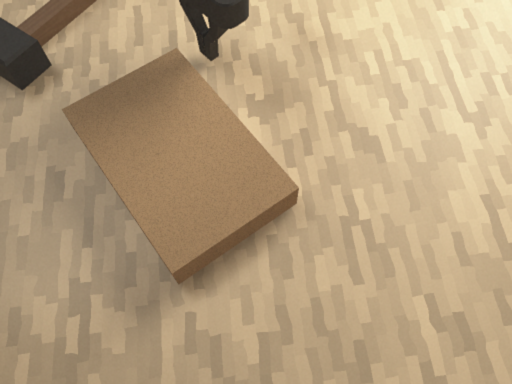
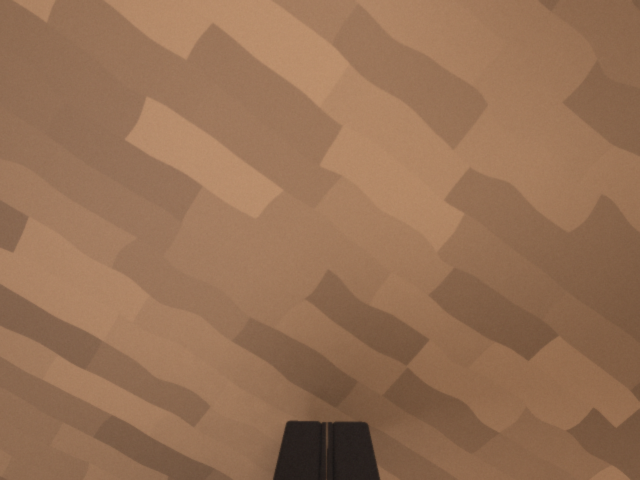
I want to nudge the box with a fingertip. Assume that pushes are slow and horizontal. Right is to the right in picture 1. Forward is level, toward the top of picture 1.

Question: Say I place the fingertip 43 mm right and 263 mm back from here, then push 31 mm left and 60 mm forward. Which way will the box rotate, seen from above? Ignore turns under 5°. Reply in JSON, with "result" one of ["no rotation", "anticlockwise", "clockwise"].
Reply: {"result": "no rotation"}
